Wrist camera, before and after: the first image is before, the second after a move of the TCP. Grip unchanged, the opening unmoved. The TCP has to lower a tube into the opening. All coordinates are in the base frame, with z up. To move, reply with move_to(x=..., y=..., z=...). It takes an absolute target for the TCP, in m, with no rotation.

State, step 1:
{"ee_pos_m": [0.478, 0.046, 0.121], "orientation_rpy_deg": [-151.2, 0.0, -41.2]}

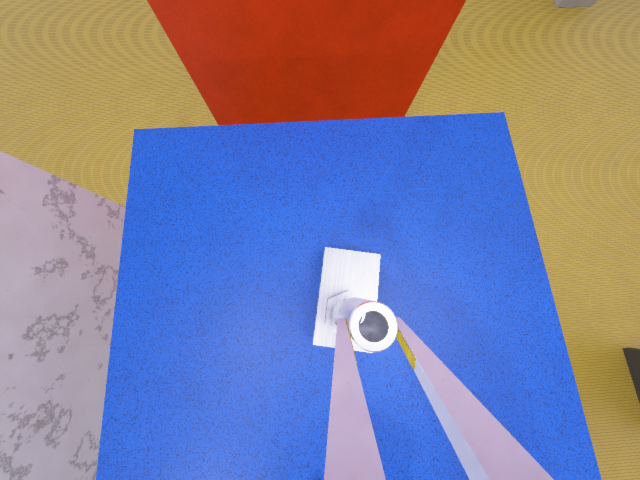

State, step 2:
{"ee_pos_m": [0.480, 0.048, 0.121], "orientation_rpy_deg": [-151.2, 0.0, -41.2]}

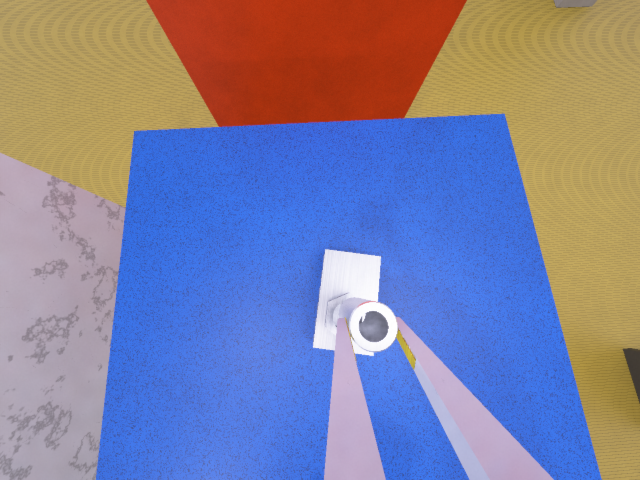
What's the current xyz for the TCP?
[0.480, 0.048, 0.121]
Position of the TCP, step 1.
[0.478, 0.046, 0.121]
